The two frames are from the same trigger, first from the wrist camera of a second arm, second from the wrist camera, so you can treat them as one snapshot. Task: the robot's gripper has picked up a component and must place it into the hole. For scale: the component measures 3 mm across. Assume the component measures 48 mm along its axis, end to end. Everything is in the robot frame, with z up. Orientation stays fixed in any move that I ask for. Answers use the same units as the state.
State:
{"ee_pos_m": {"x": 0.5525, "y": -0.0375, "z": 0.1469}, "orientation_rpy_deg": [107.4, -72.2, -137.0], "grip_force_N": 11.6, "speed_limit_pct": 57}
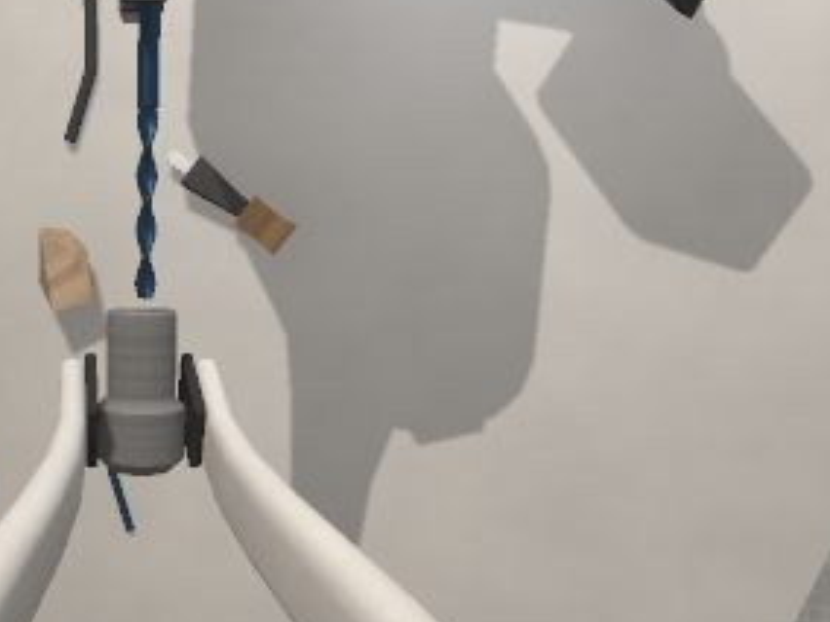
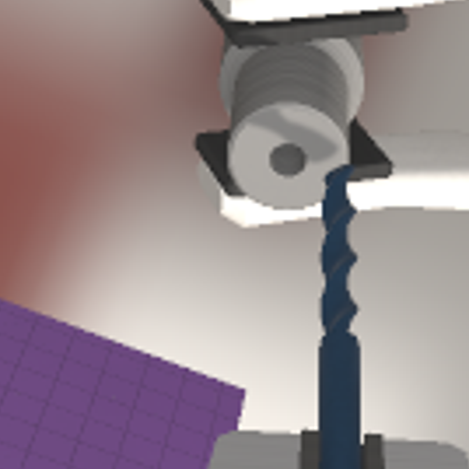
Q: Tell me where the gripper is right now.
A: {"x": 0.5525, "y": -0.0375, "z": 0.1469}
